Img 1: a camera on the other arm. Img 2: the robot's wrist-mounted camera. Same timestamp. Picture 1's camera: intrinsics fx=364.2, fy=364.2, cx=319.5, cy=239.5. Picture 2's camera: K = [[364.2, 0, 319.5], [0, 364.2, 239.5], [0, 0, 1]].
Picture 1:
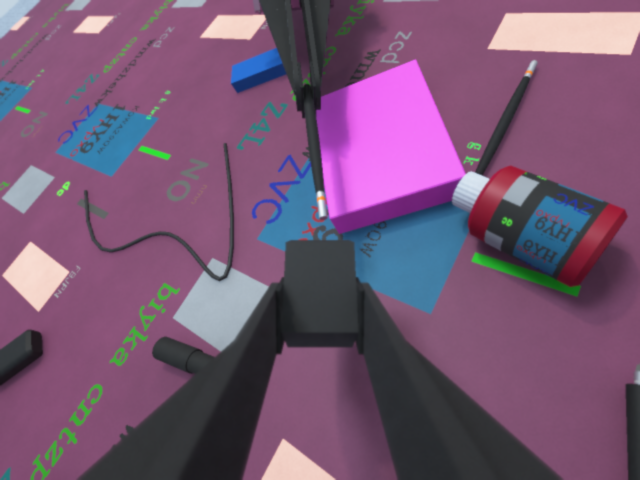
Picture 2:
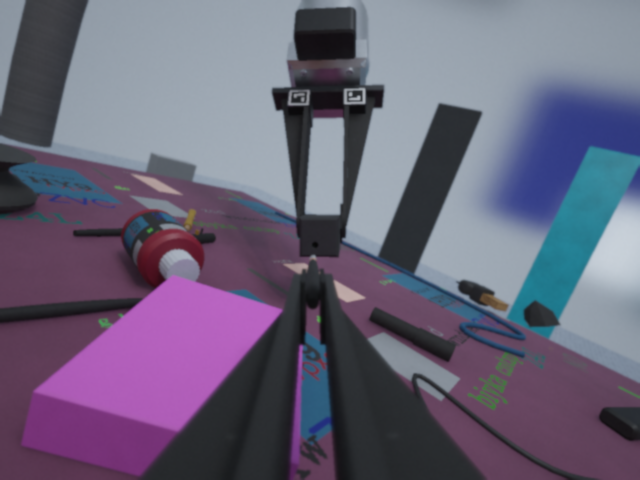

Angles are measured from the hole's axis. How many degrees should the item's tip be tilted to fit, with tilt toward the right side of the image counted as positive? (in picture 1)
-6°
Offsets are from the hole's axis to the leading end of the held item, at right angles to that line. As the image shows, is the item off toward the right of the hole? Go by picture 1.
No
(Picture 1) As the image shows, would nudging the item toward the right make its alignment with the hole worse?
No
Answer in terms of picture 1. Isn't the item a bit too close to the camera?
No
